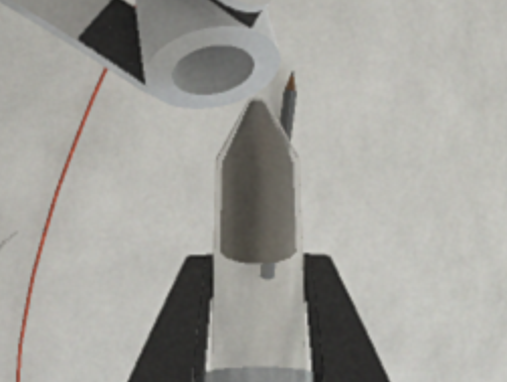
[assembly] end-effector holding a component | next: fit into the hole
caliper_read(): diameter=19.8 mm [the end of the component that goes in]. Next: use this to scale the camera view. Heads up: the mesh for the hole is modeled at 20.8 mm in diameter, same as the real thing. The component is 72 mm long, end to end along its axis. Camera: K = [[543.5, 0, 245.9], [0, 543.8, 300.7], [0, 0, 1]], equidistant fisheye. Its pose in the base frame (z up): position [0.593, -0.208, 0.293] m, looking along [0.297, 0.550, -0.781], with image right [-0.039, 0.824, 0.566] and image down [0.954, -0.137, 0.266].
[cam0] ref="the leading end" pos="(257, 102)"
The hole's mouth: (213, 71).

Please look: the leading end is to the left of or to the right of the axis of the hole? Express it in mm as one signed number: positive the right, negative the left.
+8.9

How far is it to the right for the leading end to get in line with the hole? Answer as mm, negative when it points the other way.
-8.9

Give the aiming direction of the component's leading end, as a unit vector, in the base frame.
[-0.84, 0.28, -0.47]

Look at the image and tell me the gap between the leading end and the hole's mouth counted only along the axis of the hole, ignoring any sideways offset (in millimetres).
8.7 mm

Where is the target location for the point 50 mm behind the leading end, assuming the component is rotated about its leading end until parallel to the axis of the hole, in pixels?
(301, 294)

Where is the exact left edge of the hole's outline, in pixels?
(172, 81)

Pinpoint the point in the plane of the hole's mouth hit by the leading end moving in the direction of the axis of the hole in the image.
(250, 75)

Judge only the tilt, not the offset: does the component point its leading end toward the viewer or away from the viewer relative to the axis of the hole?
away

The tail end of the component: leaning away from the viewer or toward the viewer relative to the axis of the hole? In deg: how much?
toward, 5°

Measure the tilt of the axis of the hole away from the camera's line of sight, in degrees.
54°

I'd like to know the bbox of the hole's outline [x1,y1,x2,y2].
[171, 45, 254, 94]

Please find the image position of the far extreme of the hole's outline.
(219, 93)

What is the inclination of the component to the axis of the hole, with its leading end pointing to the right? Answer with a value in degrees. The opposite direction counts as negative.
+10

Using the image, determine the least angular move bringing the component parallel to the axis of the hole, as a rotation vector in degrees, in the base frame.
[-6, -2, 9]

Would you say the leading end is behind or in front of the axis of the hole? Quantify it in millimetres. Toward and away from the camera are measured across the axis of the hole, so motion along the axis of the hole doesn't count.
behind, 5.1 mm

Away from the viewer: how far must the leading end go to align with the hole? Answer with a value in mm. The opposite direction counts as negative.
-5.1

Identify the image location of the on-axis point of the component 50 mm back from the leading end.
(258, 294)

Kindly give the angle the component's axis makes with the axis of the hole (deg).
11°
